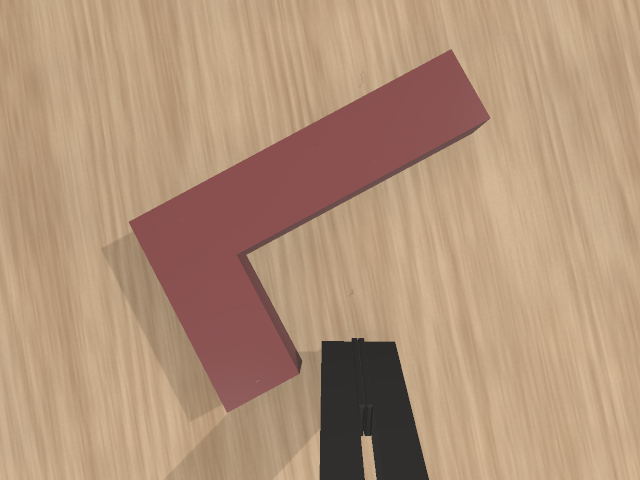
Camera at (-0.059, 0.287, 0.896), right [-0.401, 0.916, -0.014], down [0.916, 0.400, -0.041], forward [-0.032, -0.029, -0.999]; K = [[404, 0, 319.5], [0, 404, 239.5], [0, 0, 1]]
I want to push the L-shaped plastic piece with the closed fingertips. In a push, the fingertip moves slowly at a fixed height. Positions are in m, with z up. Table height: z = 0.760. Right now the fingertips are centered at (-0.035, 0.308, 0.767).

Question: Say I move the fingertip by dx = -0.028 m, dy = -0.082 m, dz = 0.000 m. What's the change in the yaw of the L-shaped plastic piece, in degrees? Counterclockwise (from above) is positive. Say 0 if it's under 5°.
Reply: -42

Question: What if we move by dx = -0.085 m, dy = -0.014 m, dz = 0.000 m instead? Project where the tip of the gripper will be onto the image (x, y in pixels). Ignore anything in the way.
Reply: (421, 92)

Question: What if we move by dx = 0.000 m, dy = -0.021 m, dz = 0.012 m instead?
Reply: (294, 332)

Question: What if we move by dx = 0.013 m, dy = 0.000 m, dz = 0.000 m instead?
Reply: (341, 389)
